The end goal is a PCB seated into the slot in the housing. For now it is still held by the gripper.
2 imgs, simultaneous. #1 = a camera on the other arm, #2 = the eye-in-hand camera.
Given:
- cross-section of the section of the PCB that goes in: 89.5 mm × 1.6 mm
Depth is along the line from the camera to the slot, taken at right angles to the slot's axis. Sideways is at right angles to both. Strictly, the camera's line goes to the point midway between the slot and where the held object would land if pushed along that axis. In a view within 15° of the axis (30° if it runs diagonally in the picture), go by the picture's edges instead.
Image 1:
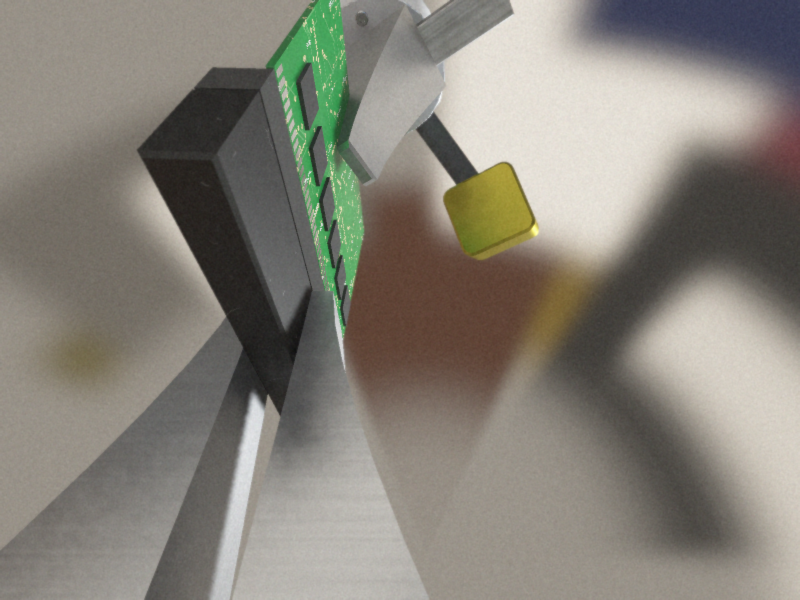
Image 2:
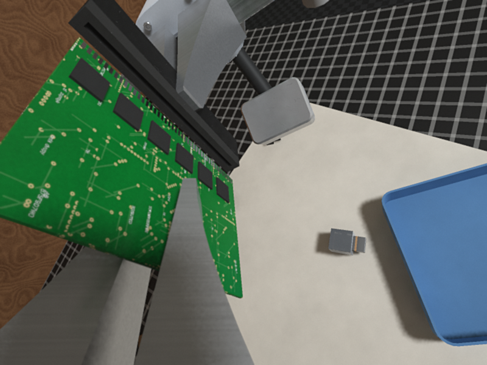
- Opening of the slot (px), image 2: (177, 114)
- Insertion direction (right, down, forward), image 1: [-0.06, 0.77, -0.64]
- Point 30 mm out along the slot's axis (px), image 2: (173, 159)
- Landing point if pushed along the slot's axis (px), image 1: (305, 289)
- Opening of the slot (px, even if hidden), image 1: (305, 289)
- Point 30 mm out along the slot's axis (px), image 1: (328, 211)
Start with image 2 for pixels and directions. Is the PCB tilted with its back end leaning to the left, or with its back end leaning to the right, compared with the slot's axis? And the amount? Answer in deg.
0°
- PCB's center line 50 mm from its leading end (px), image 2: (165, 226)
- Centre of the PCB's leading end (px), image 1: (314, 257)
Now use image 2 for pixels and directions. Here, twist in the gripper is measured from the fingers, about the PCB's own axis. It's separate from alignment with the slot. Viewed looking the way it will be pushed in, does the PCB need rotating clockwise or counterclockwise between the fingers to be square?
clockwise
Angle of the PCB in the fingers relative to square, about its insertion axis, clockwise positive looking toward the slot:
-31°
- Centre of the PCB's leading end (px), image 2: (176, 128)
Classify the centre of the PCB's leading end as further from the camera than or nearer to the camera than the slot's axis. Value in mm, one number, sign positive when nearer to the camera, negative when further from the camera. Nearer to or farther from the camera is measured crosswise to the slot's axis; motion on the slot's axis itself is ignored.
-0.1
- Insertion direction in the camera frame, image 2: [-0.11, -0.78, 0.62]
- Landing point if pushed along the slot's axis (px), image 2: (177, 114)
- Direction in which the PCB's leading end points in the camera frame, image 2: [-0.11, -0.78, 0.62]
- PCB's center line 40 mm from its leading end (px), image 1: (340, 170)
